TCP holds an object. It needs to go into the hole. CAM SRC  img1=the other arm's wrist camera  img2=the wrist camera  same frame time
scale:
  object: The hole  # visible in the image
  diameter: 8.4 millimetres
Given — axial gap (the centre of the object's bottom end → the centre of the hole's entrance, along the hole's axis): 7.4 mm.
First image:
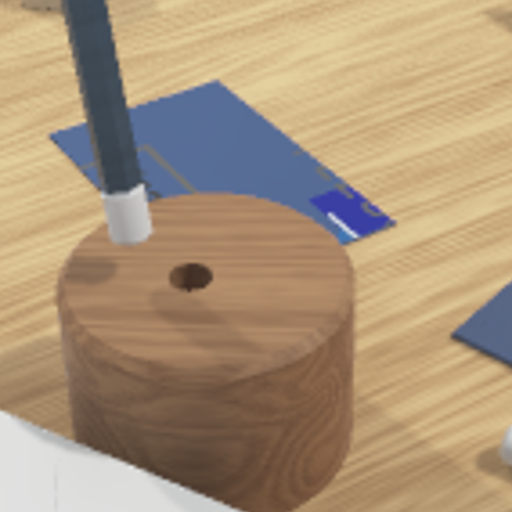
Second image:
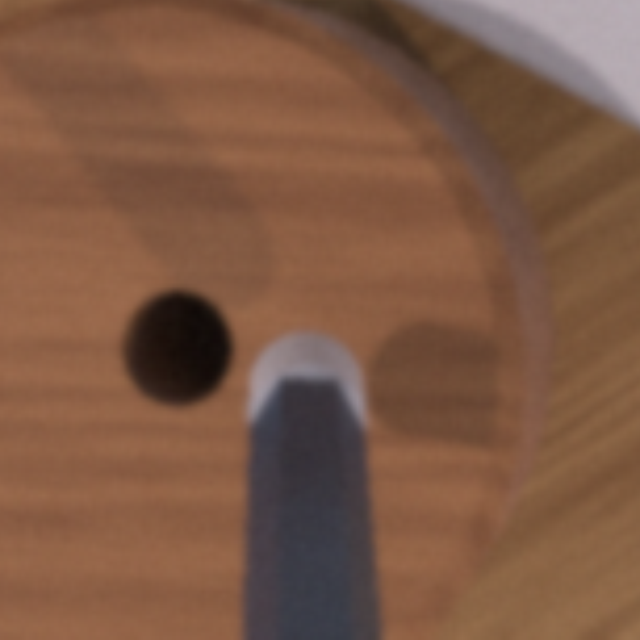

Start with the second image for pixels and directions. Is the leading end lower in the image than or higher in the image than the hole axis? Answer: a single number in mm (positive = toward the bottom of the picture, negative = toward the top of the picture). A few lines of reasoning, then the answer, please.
Leading end at (306, 384), hole at (177, 348)
Gap along the axis ≈ 7.4 mm
Pushed straight in, it lands at (319, 376)
Its miss has a component of 26.3 px toward the bottom of the picture
Scale that way ≈ 14.11 px/mm
Offset = 26.3 / 14.11 = 1.9 mm
Final answer: 1.9

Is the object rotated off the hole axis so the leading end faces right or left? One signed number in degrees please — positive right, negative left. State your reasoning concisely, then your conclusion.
Leading end at (306, 384)
50 mm back along its center line: (312, 625)
If it were straight, that would be at (194, 458)
The difference has a component of 114.9 px right
At about 17.46 px/mm, that's 114.9 / 17.46 = 6.6 mm
Its tail end leans asin(6.6 / 50) = 8° that way, so its leading end points left
Final answer: -8

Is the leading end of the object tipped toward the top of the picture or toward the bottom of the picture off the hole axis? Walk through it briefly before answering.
Leading end at (306, 384)
50 mm back along its center line: (312, 625)
If it were straight, that would be at (194, 458)
The difference has a component of 167.7 px toward the bottom of the picture
At about 18.49 px/mm, that's 167.7 / 18.49 = 9.1 mm
Its tail end leans asin(9.1 / 50) = 10° that way, so its leading end points toward the top of the picture
Final answer: up
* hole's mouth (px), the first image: (190, 277)
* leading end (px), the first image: (132, 239)
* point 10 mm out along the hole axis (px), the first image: (188, 233)
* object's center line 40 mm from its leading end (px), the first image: (90, 33)
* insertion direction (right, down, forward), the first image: [0.05, 0.85, 0.53]
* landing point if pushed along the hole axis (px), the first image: (135, 271)

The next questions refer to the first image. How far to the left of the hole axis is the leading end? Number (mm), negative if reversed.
10.2

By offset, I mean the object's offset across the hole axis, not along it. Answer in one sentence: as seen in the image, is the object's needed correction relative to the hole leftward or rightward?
Its needed correction is rightward.

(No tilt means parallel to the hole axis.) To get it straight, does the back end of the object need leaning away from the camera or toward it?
Toward the camera

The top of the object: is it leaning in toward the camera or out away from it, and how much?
Out away from the camera, 11 degrees
